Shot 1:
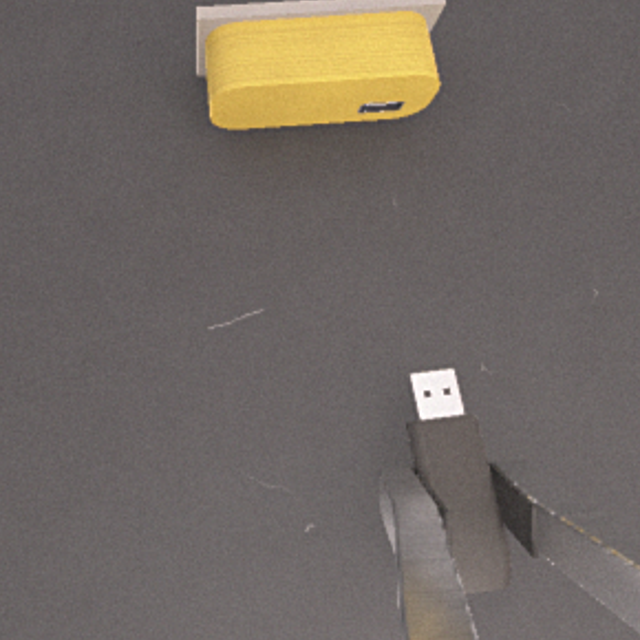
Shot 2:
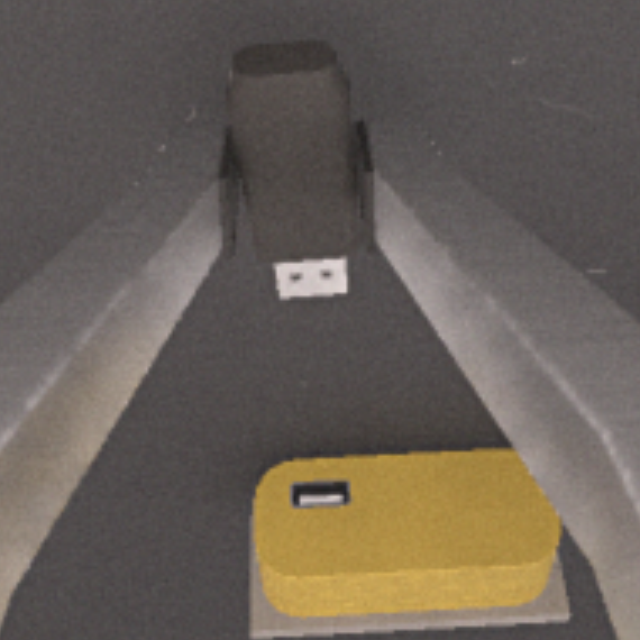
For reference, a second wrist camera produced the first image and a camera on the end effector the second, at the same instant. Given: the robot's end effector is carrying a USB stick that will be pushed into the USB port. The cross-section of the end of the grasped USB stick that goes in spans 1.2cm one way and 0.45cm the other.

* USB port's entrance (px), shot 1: (380, 107)
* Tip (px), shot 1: (429, 371)
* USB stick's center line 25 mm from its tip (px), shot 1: (452, 469)
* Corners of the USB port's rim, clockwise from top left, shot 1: (362, 104), (403, 101), (398, 109), (359, 112)
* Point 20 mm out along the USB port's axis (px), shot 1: (391, 164)
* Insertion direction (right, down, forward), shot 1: [-0.08, -0.94, 0.34]
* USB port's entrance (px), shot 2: (320, 493)
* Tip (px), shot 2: (313, 286)
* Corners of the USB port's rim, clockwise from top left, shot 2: (293, 484), (347, 481), (348, 502), (293, 505)
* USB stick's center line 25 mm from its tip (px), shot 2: (300, 189)
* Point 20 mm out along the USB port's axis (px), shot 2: (317, 450)
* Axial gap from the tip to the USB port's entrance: 82.7 mm
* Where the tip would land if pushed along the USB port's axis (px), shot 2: (327, 507)
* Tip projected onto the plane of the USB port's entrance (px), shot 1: (379, 102)

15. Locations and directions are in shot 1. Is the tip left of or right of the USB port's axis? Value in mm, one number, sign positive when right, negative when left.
-0.3

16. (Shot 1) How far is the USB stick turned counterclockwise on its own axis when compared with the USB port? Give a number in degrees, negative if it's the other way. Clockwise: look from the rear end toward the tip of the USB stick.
0

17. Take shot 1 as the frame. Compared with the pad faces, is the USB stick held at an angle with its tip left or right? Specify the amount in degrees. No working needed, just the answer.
3° left

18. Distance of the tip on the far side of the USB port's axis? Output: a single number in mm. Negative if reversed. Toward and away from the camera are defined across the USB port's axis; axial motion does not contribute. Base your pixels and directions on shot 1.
-3.7

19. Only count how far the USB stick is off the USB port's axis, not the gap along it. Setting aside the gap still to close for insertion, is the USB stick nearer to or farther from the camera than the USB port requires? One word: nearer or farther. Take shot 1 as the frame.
nearer

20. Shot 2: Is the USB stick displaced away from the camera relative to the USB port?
No

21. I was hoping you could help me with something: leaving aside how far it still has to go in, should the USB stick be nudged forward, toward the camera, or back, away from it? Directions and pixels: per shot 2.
back
